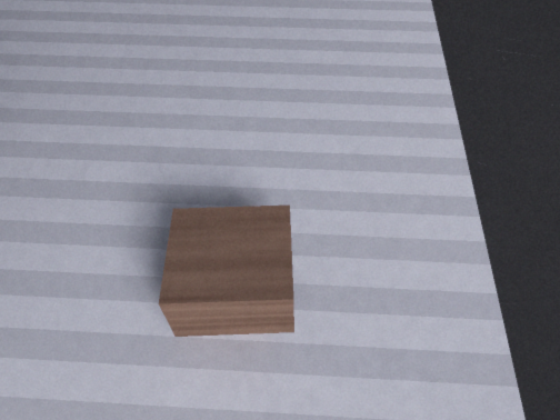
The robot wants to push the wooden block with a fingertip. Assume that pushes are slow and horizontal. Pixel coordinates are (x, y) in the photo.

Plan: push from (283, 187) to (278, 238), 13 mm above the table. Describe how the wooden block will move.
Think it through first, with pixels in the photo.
In the photo, it goes mostly down.
The center of mass is at (233, 270).
The push's line passes right of the center of mass.
Pushing down, right of the center of mass, turns it clockwise.
Answer: It slides, and turns clockwise by about 25° (seen from above).
